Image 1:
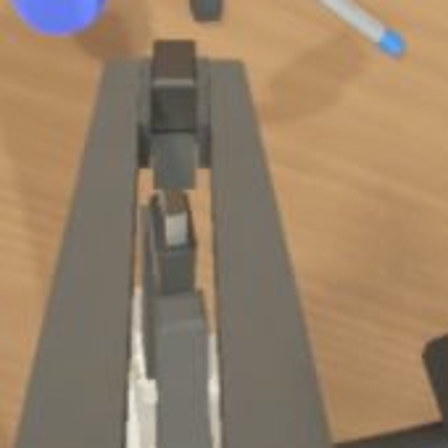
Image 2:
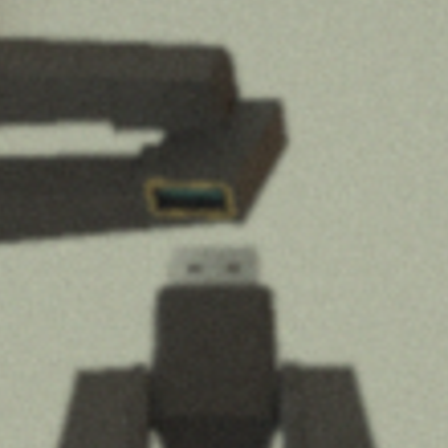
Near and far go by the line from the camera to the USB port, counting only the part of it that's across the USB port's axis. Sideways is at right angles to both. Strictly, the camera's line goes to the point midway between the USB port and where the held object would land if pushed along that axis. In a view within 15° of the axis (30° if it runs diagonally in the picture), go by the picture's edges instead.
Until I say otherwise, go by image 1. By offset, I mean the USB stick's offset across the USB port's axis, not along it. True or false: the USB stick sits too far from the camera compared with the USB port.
True
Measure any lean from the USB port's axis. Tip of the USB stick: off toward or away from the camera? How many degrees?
Toward, 19.7°
